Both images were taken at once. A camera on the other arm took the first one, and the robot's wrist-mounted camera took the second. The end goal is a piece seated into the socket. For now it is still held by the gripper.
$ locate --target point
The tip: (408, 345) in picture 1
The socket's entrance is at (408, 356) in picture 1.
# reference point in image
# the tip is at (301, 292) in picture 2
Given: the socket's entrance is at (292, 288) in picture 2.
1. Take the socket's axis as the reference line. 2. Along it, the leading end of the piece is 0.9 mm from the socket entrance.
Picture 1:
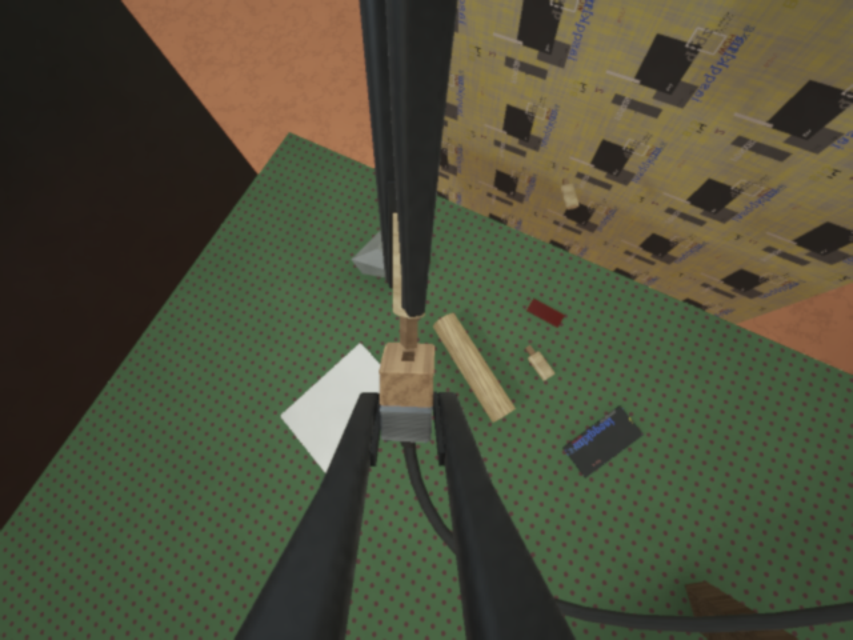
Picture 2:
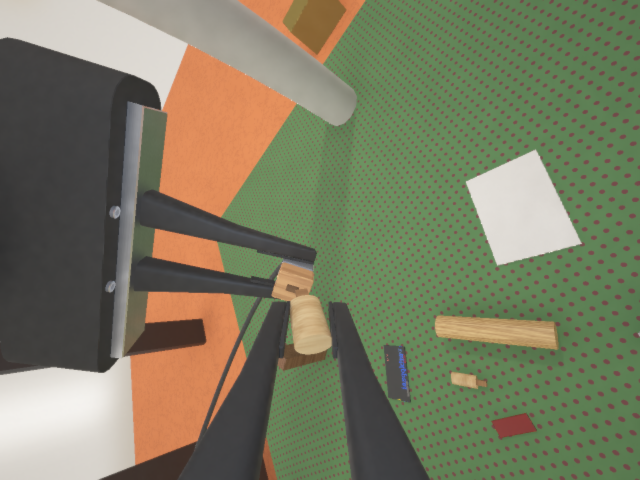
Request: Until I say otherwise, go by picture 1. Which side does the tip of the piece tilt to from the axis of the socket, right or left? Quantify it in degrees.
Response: 0.3° left
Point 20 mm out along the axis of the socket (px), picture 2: (288, 312)
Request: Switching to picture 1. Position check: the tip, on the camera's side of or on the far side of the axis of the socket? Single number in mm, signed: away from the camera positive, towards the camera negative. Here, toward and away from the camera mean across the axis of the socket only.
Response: 4.3
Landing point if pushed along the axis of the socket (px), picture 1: (408, 348)
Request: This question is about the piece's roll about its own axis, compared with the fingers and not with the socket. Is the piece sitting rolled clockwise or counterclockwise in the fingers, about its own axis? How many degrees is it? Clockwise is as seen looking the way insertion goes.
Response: 5.1° counterclockwise
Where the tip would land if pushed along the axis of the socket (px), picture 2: (301, 291)
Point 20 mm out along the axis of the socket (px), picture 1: (408, 285)
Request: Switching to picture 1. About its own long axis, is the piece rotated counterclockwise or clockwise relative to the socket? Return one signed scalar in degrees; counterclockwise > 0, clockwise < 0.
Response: 23.4
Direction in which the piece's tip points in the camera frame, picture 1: [-0.02, 0.97, 0.25]
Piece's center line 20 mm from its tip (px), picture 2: (307, 317)
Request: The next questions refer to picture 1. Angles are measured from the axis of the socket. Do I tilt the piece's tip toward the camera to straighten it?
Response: No.
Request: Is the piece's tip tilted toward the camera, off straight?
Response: Yes.
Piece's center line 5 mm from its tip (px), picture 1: (408, 328)
